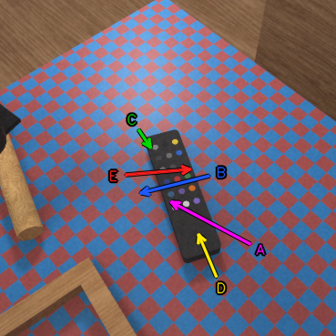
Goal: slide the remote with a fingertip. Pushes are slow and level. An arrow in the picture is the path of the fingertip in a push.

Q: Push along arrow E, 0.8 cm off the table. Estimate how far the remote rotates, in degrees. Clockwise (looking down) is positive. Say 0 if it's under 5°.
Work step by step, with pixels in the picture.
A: The push goes from (126, 174) to (189, 169).
In the picture, it goes mostly right.
The center of mass is at (180, 191).
The push's line passes above the center of mass.
Pushing right, above the center of mass, turns it clockwise.
Answer: 30
